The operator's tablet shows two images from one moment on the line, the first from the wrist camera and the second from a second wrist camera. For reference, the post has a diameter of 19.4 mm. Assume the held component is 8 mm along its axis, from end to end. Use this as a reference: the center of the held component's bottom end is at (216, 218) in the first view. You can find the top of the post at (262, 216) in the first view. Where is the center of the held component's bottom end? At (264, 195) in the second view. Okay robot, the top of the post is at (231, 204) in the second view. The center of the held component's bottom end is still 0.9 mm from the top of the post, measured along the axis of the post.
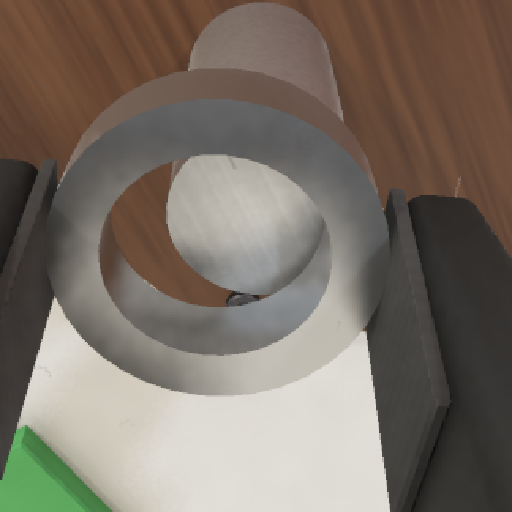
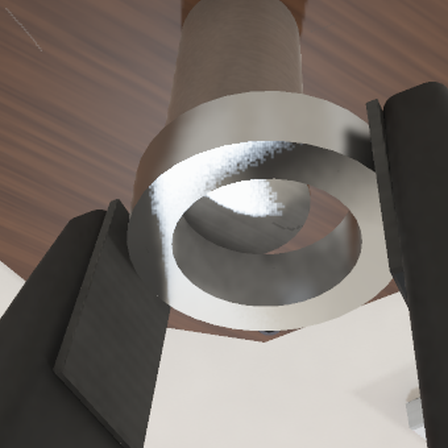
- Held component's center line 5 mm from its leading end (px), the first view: (215, 242)
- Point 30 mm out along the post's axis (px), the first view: (268, 429)
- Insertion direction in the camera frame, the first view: [0.10, -0.53, 0.84]
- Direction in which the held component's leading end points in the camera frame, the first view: [0.10, -0.48, 0.87]
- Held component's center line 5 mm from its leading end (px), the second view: (265, 225)
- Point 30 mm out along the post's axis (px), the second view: (220, 419)
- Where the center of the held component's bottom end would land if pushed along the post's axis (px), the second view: (264, 190)
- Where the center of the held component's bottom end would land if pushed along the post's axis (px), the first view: (216, 213)

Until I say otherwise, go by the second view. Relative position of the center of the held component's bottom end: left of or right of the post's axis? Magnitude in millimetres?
4.0 mm right

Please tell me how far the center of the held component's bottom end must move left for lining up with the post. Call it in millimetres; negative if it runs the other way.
4.0

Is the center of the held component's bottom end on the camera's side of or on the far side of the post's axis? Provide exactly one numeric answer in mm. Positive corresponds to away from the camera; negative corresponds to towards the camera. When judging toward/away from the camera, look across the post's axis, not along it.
-2.3

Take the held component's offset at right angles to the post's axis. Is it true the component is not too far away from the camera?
Yes

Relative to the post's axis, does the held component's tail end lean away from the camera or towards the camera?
Away

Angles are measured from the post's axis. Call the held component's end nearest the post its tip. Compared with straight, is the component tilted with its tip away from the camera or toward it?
It's tilted with its tip toward the camera.

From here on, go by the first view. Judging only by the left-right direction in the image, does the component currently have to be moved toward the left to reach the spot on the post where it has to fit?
No
